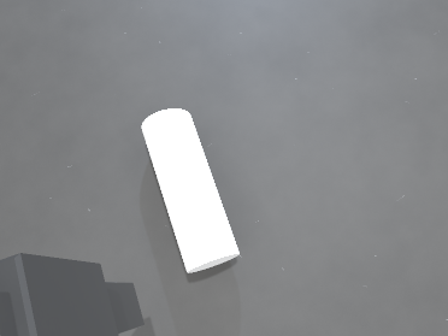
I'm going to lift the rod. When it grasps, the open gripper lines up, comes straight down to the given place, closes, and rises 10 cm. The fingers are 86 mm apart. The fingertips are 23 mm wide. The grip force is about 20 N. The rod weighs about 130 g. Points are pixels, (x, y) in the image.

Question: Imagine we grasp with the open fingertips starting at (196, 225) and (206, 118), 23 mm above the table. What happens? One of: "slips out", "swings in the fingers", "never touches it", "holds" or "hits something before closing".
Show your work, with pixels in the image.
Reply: Way in: a finger hits the rod at (196, 222).
Answer: hits something before closing
